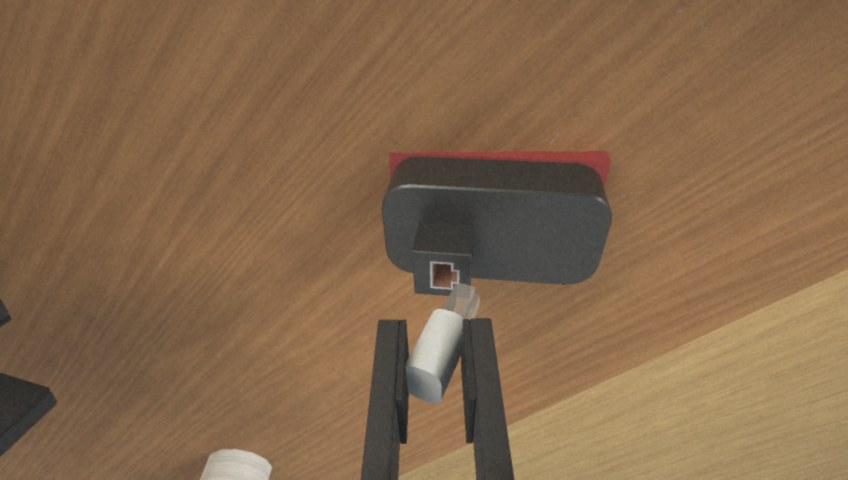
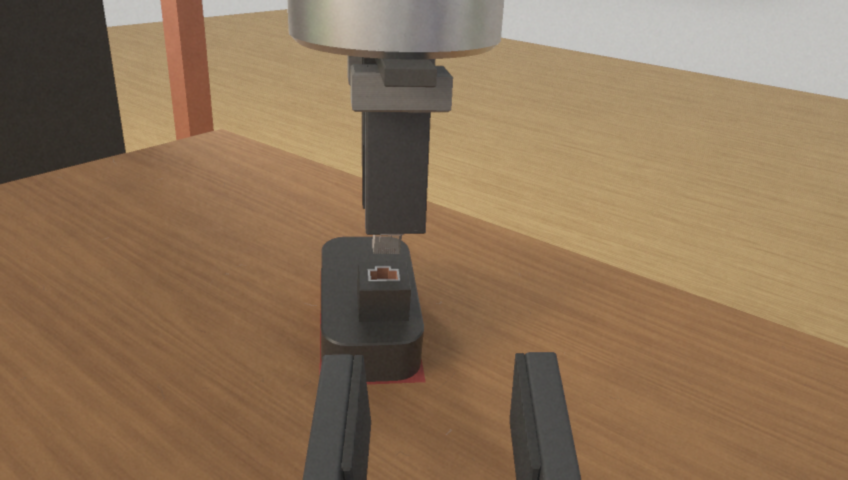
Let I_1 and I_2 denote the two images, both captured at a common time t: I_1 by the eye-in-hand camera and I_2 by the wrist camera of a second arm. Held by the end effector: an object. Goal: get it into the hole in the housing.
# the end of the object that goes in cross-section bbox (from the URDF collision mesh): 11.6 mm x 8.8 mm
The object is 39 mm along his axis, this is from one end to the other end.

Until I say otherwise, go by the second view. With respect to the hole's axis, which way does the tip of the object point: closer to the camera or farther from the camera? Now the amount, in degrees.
Farther, 15°

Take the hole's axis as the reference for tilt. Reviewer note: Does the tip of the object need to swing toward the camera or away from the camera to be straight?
The tip needs to swing 15° toward the camera.

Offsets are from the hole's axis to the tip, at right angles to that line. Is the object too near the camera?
No

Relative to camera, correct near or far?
Near
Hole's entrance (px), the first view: (441, 275)
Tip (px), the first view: (465, 295)
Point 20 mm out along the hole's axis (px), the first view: (435, 316)
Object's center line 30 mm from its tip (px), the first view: (433, 362)
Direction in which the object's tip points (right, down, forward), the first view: [0.40, -0.61, 0.68]
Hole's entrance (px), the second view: (383, 275)
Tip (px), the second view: (385, 248)
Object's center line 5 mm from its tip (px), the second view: (386, 241)
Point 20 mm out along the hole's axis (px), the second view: (385, 236)
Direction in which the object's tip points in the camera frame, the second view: [-0.13, 0.67, 0.73]
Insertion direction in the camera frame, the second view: [-0.07, 0.84, 0.53]
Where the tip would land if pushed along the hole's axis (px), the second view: (385, 263)
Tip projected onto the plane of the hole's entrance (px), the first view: (466, 280)

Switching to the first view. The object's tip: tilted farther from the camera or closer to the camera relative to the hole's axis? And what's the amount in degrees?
Closer, 3°
